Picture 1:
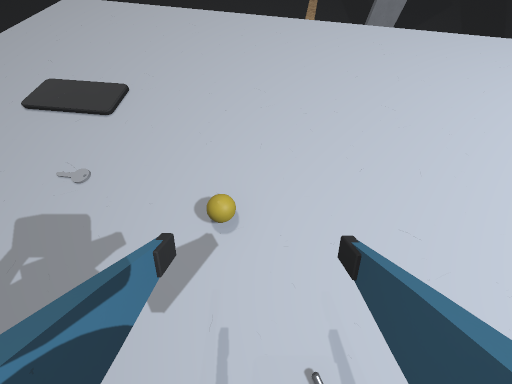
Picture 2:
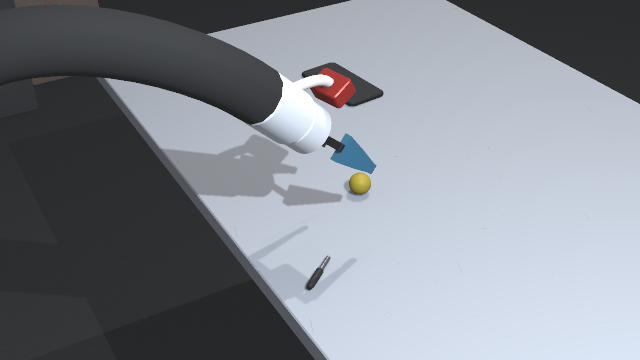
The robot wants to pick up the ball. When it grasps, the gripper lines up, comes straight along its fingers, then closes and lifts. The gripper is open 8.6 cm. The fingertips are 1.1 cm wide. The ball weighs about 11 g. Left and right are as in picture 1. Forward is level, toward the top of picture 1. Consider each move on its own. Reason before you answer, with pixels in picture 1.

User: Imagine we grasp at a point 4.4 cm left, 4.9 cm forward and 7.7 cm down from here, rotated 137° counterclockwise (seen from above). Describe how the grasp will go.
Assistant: Open fingertips: (188, 186) and (242, 241)
Their height above the table: 3.1 cm
Way in: clear.
The fingers overlap it by 0.7 cm from their tips.
They meet a corner or a slope.
That's too steep for friction to hold.
Answer: It slips out of the fingers as they lift.

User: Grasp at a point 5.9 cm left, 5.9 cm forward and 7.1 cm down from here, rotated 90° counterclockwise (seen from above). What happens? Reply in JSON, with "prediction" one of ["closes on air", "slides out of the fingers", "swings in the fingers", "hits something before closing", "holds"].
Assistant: Open fingertips: (191, 244) and (204, 166)
Their height above the table: 3.7 cm
Way in: clear.
Between the pads: nothing. They close 0.7 cm to the side of it.
Answer: {"prediction": "closes on air"}

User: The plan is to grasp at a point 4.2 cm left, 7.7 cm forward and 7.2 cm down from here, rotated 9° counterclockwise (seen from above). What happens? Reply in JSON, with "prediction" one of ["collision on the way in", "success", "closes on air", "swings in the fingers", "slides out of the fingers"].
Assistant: Open fingertips: (176, 191) and (257, 181)
Their height above the table: 3.6 cm
Way in: clear.
Between the pads: nothing. They close 0.4 cm to the side of it.
Answer: {"prediction": "closes on air"}
